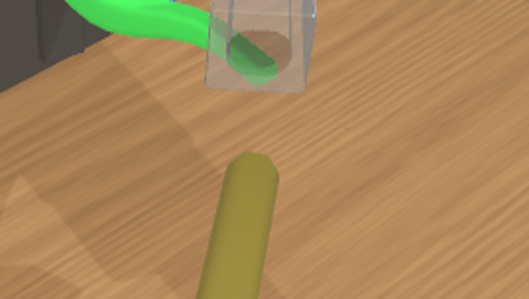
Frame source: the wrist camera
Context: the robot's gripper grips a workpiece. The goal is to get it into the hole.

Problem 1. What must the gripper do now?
Tilt the workpiece's tail end 7° right and 4° towards the camera, pivoting on its leading end. Turn it 5° counterclockwise, as seen from its tail end. Move the workpiece 2.5 mm towards the camera. Then guide it straight in.
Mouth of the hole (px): [258, 53]
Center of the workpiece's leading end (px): [255, 161]
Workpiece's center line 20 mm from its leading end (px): [240, 234]
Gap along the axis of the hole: 34.8 mm
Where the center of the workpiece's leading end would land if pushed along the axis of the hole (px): [257, 64]
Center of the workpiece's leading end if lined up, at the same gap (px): [256, 150]
